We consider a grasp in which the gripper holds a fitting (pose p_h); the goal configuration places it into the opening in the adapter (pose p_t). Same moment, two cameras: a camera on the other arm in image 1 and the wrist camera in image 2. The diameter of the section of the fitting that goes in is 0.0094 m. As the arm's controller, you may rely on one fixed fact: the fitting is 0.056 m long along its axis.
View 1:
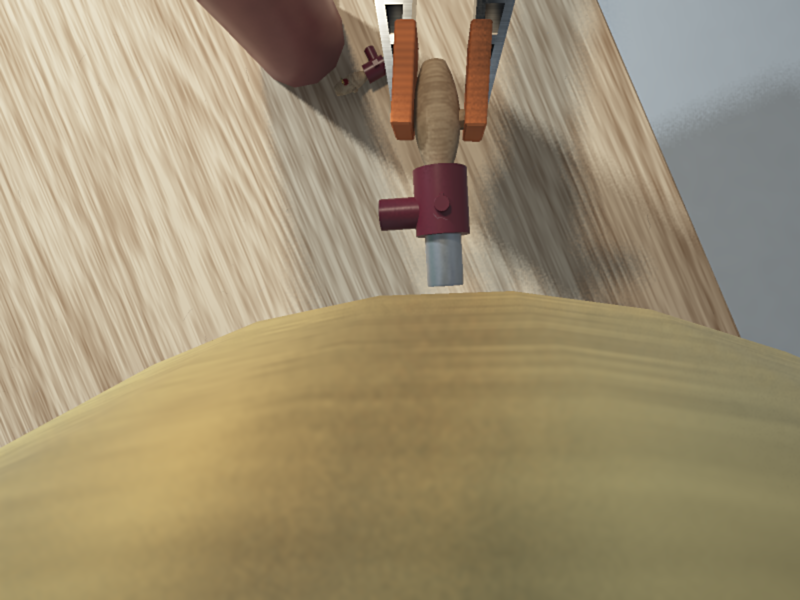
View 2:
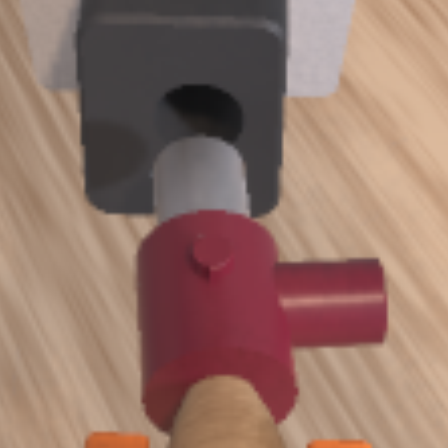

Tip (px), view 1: (445, 285)
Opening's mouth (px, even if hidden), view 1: (444, 316)
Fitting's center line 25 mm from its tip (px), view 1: (440, 188)
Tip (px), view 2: (197, 168)
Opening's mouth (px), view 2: (198, 119)
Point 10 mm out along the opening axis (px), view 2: (194, 183)
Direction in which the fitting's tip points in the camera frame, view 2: [-0.07, -0.70, 0.71]
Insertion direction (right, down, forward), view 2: [0.04, -0.69, 0.72]
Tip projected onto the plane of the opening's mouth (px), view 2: (200, 117)
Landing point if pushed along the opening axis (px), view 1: (443, 316)
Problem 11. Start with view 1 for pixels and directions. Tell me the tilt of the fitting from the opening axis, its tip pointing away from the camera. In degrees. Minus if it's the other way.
-1
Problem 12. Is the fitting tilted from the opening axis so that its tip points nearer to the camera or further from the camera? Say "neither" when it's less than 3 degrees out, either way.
neither
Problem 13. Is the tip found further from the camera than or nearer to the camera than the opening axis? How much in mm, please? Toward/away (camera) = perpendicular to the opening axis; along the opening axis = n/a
0.3 mm nearer
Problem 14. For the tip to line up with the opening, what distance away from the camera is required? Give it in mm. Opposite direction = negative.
0.3
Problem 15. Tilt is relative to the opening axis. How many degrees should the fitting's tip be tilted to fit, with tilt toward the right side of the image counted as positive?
-6°
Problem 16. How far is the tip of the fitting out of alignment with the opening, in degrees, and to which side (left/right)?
6 degrees, right
